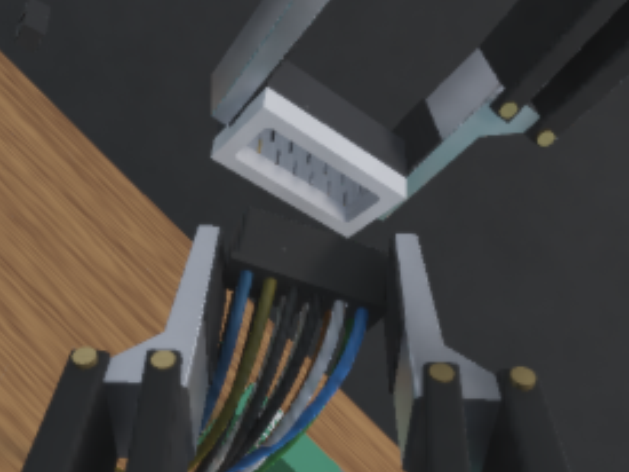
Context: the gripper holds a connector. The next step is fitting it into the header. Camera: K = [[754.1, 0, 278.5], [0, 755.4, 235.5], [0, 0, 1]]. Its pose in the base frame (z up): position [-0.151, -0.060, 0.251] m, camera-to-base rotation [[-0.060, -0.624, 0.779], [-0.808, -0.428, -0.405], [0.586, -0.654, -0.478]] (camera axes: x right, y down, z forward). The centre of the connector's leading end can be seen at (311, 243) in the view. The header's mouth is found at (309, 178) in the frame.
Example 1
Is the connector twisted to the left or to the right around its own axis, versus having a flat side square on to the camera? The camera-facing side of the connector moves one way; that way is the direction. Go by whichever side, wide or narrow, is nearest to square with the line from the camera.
Right
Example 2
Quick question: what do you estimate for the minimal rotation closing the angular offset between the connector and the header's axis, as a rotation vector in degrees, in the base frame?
[0, 6, 1]
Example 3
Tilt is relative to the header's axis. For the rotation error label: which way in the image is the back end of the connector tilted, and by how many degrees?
Left, 4°
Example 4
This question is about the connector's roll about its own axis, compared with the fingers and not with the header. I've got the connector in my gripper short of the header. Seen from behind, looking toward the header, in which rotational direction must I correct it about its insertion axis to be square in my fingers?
Counter-clockwise
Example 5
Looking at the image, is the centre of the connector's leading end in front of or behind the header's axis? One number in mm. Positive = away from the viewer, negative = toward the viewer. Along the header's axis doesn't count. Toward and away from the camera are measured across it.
3.2
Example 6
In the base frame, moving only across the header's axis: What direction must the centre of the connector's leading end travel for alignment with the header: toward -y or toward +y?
+y
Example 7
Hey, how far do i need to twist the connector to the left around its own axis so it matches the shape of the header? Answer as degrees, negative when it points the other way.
-18
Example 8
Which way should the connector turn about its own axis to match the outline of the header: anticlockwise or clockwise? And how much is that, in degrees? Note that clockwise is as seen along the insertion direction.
Clockwise, 18 degrees
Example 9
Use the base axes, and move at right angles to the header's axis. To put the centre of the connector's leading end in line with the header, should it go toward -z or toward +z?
+z
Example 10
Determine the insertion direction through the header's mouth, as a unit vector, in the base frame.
[0.96, 0.00, 0.26]
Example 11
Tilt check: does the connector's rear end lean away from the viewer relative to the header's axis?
Yes
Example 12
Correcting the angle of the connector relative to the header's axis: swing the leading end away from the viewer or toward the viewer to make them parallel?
Away
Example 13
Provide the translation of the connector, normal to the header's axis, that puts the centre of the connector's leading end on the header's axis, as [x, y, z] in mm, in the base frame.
[-0.4, 3.5, 1.4]
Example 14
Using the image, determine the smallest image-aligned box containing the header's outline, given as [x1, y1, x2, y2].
[233, 125, 382, 224]
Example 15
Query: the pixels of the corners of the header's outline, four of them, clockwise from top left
(233, 156), (267, 125), (382, 198), (346, 224)
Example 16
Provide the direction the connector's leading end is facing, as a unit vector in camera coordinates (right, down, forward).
[0.17, -0.81, 0.55]
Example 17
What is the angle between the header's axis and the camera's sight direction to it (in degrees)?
47 degrees
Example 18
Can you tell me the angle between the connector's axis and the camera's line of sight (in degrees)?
56 degrees
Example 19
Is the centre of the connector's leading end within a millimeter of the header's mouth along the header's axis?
No
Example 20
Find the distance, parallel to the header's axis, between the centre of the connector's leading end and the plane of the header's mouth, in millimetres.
19.7 mm
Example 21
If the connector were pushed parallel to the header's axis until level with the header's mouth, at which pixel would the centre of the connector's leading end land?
(316, 186)
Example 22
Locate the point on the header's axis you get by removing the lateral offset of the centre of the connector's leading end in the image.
(303, 234)
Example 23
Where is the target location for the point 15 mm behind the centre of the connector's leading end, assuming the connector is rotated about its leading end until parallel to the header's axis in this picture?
(307, 291)
